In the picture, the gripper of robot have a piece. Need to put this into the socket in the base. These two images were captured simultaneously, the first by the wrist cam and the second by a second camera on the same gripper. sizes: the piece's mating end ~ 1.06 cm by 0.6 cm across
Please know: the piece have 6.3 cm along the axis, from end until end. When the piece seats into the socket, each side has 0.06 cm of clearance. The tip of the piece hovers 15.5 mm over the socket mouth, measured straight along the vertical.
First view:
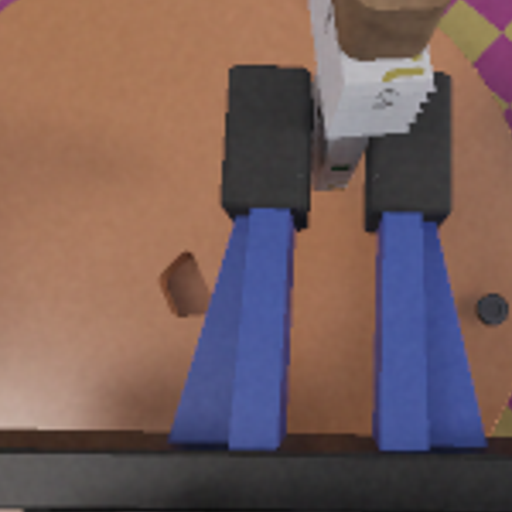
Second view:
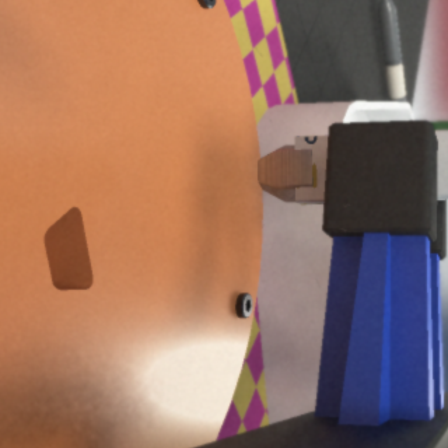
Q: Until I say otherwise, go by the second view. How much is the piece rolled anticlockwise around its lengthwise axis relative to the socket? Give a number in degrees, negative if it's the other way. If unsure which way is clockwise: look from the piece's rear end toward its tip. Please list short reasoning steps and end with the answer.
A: Across its tip, its midline runs from (260, 156) to (260, 188)
Matched to the socket, that would run from (258, 156) to (262, 188)
So it's rolled about 19° clockwise
Answer: -19

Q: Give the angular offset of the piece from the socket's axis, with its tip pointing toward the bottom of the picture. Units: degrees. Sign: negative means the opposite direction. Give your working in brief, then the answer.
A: Tip at (260, 172)
10 mm back along its center line: (316, 170)
If it were straight, that would be at (314, 171)
The difference has a component of 1.2 px toward the top of the picture
At about 5.67 px/mm, that's 1.2 / 5.67 = 0.2 mm
Its rear end leans asin(0.2 / 10) = 1° that way, so its tip points toward the bottom of the picture
Answer: +1

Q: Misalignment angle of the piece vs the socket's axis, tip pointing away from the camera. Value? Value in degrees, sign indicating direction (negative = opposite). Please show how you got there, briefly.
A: If it were straight, the piece would be seen about 67° from end-on
It's seen about 74° from end-on
Its rear end leans 74 - 67 = 7° further from the camera, so its tip points nearer to the camera
Answer: -7

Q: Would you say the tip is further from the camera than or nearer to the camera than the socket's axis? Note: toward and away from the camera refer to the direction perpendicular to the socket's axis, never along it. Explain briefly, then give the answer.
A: Tip at (260, 172), socket at (68, 253)
Gap along the axis ≈ 15.5 mm
Pushed straight in, it lands at (178, 174)
Its miss has a component of 109.3 px further from the camera
Scale that way ≈ 4.04 px/mm
Offset = 109.3 / 4.04 = 27.1 mm
Answer: Further

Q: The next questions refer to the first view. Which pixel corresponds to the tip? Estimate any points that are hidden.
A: (320, 166)

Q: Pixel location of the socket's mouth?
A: (184, 288)

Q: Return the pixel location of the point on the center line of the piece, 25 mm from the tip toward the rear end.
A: (340, 109)

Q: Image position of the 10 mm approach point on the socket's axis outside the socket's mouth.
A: (173, 282)

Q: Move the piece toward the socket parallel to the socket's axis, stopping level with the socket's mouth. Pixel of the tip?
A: (322, 188)
